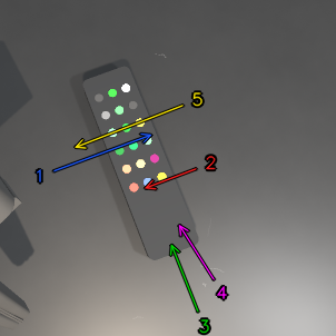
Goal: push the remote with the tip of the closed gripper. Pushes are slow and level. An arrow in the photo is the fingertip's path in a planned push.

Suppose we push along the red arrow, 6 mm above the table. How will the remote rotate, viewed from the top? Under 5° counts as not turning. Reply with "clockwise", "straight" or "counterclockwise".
clockwise
